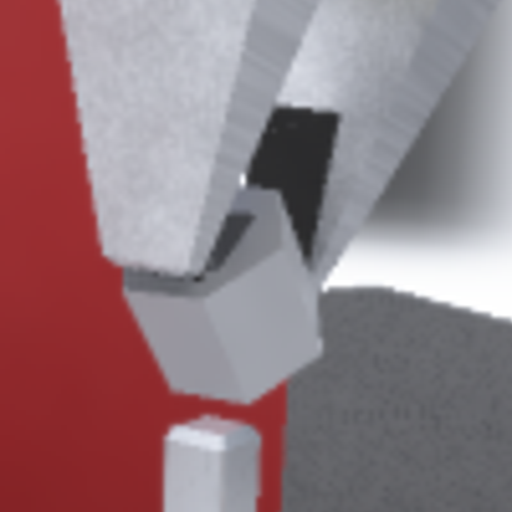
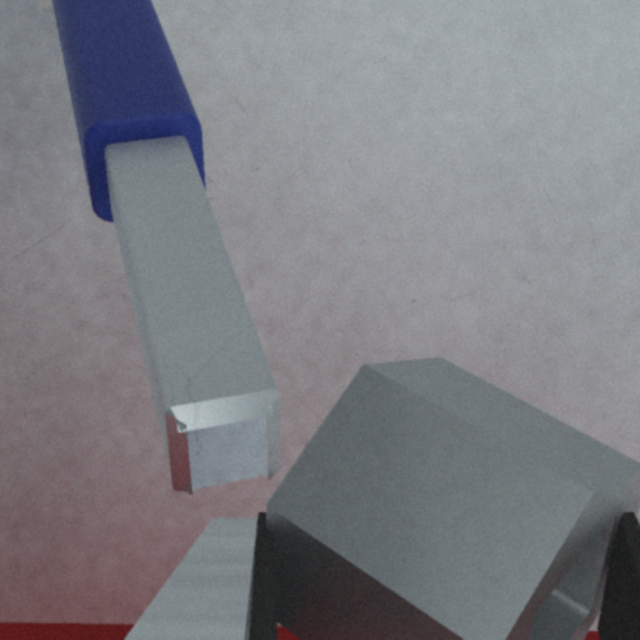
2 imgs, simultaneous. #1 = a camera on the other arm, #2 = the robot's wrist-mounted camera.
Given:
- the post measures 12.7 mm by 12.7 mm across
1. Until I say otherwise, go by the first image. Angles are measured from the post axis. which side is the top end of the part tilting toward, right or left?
left
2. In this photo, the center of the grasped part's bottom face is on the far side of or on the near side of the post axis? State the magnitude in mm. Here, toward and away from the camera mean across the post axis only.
13 mm to the near side
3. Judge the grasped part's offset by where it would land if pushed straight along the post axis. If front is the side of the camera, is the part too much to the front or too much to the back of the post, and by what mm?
Too much to the front, 13 mm.
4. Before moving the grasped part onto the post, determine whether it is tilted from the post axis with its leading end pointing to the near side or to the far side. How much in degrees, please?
29° to the far side
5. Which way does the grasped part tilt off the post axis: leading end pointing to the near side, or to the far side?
far side
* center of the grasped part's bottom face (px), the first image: (246, 343)
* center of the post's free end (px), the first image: (213, 425)
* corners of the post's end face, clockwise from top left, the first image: (172, 426), (205, 413), (254, 424), (222, 438)
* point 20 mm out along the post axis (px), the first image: (218, 314)
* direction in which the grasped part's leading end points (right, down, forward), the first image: [0.27, 0.67, 0.69]
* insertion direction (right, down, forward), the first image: [-0.06, 0.96, 0.28]
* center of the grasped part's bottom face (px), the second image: (354, 479)
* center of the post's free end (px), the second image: (228, 453)
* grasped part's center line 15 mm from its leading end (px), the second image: (489, 564)
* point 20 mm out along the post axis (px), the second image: (269, 594)
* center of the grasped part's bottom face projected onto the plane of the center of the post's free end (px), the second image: (305, 360)
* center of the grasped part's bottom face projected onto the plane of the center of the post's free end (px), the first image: (241, 450)
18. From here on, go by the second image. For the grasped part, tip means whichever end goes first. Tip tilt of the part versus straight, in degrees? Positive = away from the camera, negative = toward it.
-12°
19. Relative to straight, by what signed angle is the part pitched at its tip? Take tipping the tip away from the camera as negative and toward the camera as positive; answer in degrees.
+12°
